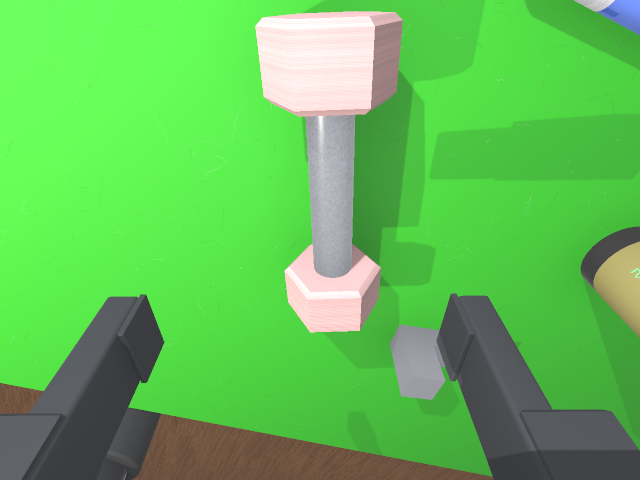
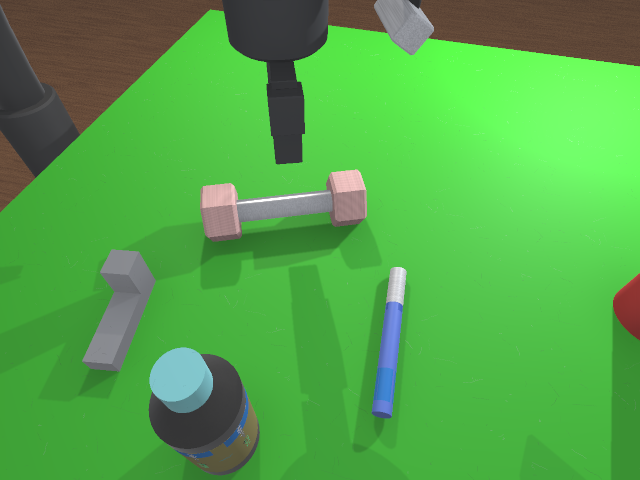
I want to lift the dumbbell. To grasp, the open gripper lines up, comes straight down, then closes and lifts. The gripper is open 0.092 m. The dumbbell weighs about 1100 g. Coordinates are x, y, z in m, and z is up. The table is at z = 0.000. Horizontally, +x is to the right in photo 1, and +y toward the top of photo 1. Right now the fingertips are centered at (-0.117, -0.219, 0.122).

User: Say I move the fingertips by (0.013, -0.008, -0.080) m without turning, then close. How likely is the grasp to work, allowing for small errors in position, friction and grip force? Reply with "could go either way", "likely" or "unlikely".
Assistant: unlikely

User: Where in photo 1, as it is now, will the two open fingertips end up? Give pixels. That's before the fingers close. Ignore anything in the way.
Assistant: (242, 213) and (417, 213)

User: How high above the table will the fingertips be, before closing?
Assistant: 0.042 m

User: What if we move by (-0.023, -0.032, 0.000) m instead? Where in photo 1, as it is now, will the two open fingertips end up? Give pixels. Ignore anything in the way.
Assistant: (118, 379) and (364, 377)

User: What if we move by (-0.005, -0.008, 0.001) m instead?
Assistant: (146, 338) and (425, 337)

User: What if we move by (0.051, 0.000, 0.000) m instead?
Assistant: (317, 317) and (600, 316)

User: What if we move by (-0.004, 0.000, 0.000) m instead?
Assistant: (143, 319) and (429, 318)

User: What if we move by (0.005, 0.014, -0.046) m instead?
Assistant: (201, 209) and (427, 209)

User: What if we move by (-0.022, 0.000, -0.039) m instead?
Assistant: (138, 247) and (362, 246)

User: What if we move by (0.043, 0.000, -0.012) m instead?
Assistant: (293, 292) and (554, 291)
